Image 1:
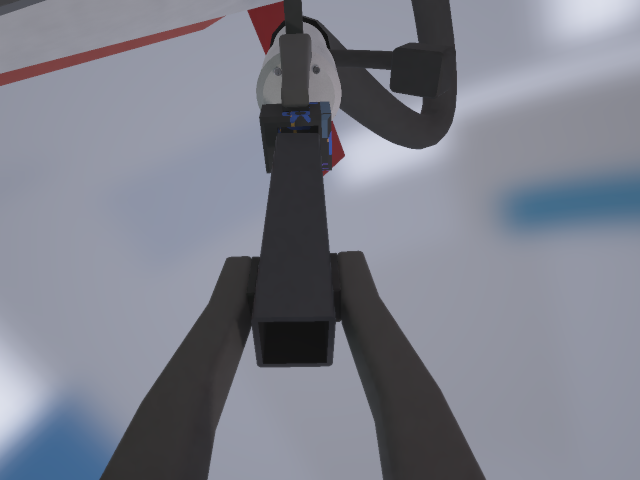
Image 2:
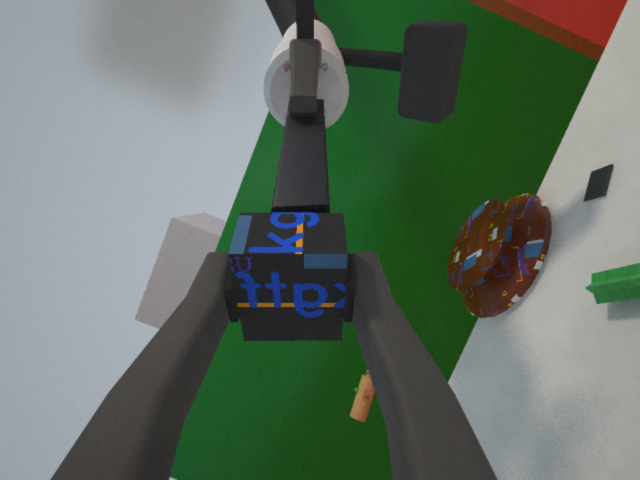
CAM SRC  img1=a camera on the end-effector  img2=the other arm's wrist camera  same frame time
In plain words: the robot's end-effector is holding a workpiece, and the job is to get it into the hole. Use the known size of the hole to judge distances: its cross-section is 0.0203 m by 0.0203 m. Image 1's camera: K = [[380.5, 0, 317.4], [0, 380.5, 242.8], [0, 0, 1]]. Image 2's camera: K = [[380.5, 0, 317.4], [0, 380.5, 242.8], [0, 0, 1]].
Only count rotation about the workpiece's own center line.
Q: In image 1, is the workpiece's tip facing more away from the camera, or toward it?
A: away

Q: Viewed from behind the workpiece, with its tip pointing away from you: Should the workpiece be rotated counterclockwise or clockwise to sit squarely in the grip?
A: counterclockwise

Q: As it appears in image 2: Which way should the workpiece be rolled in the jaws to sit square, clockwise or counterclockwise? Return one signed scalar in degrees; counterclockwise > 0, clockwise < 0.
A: -3
